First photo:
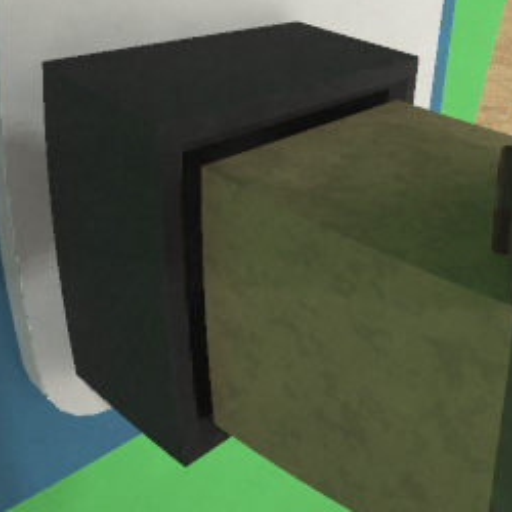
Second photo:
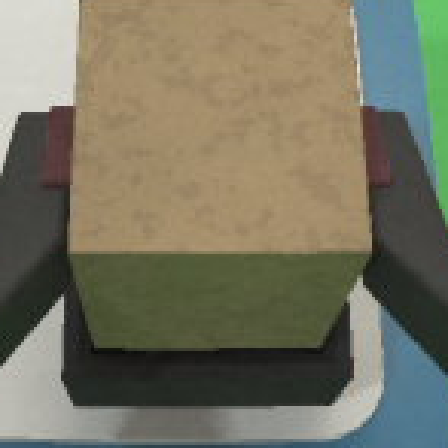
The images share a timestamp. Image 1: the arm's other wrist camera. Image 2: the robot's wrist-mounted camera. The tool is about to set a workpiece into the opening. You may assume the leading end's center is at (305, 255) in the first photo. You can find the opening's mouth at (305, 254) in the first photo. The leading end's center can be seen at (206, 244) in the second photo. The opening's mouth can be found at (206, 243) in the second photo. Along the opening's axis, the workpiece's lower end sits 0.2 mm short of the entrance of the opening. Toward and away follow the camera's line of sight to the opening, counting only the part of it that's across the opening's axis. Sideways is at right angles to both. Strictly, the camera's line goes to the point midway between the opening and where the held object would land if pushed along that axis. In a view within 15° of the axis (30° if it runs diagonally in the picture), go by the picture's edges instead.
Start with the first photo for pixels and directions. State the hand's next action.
It's lined up and straight, so push it straight in.
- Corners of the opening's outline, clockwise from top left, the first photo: (193, 158), (400, 91), (378, 311), (208, 429)
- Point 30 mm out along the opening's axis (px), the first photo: (494, 340)
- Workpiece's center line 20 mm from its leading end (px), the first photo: (425, 312)
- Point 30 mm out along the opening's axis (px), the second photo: (212, 179)
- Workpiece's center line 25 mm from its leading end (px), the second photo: (211, 192)
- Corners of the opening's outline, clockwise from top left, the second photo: (96, 140), (313, 140), (325, 351), (89, 353)
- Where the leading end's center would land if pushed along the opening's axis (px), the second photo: (206, 244)
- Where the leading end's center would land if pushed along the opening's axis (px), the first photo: (304, 255)
